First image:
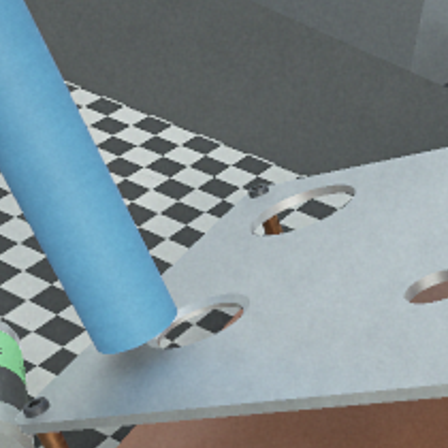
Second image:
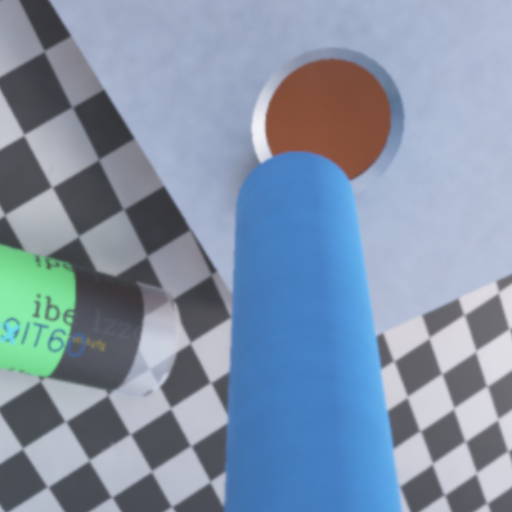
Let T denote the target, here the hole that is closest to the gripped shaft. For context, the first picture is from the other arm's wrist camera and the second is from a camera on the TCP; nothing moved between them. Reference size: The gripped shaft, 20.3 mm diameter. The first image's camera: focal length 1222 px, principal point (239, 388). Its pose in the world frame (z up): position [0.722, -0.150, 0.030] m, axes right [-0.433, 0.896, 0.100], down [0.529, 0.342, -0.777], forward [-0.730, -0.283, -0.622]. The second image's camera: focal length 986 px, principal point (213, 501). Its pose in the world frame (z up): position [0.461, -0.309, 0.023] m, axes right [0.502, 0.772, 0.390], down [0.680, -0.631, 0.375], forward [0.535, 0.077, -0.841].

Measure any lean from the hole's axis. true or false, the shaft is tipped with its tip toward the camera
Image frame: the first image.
false

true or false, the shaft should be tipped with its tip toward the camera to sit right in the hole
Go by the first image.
true

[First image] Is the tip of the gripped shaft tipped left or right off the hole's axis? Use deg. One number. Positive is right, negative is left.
3.0
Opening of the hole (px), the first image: (197, 320)
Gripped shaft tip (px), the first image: (136, 328)
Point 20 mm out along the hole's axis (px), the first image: (164, 241)
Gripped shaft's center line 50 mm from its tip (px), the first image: (32, 127)
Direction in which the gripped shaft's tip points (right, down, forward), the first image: [0.40, 0.81, 0.43]
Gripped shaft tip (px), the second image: (295, 209)
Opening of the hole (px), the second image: (327, 127)
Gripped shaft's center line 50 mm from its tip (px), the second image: (304, 382)
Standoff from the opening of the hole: 4.0 mm
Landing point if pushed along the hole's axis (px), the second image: (294, 199)
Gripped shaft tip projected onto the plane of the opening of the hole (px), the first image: (143, 343)
